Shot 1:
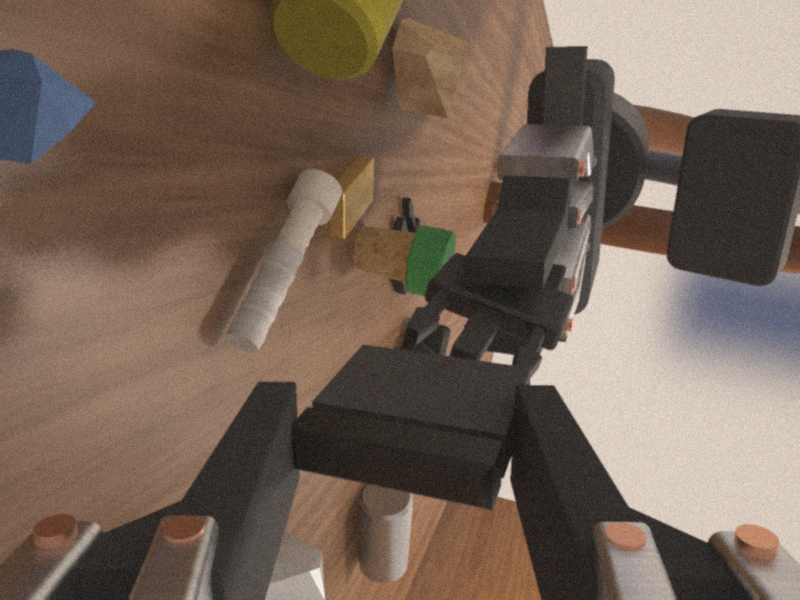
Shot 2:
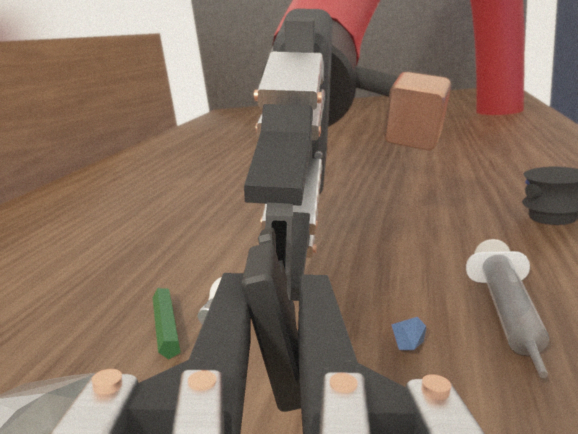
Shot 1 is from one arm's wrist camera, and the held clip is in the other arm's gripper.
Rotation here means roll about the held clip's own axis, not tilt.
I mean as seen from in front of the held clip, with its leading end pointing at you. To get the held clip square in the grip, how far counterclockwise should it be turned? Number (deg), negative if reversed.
16
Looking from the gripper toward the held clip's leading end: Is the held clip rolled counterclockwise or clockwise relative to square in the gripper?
counterclockwise
